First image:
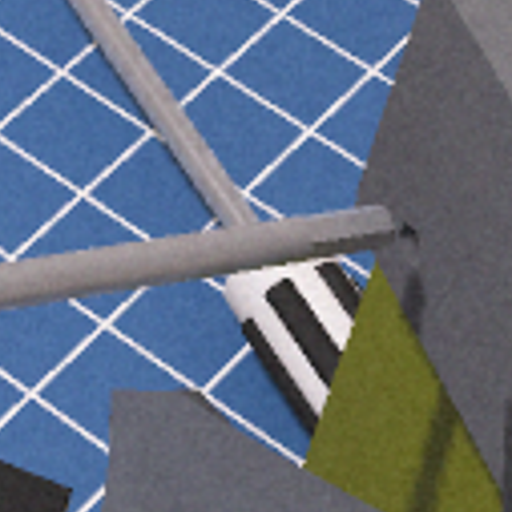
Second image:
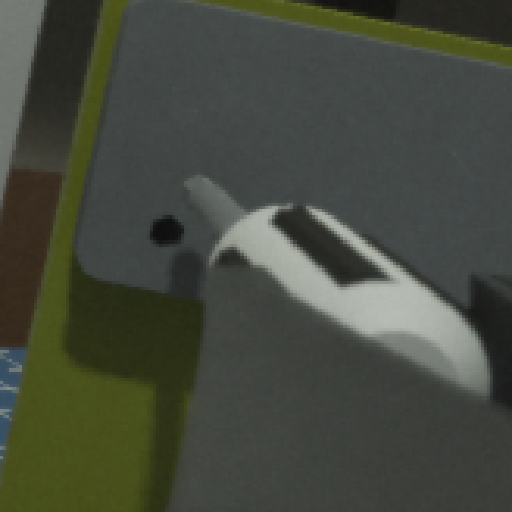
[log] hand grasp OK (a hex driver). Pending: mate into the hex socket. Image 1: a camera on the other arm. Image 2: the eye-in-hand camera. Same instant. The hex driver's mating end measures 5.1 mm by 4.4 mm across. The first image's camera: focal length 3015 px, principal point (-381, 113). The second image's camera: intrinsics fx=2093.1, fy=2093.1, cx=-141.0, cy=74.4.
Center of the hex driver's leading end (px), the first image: (386, 225)
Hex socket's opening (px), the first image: (410, 244)
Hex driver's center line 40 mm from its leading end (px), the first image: (41, 280)
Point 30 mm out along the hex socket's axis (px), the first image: (159, 295)
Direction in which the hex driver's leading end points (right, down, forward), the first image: [0.97, -0.14, 0.21]
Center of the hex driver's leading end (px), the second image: (197, 191)
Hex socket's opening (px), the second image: (166, 233)
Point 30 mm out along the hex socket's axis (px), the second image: (195, 278)
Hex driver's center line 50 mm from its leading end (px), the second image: (253, 250)
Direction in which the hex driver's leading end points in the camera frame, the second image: [0.03, -0.08, 1.00]
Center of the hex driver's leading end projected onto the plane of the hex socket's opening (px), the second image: (192, 184)
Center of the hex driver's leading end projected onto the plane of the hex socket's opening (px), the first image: (433, 216)
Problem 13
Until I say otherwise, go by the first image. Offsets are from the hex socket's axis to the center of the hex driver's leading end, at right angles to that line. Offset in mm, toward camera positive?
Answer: 7.3 mm
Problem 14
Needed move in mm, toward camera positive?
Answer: -7.3 mm
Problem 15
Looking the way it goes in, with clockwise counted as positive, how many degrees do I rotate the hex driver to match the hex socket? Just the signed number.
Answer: +10.4
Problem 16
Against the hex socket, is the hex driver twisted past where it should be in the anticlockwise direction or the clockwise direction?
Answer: anticlockwise
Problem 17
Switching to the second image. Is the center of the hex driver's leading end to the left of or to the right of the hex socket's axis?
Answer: Right
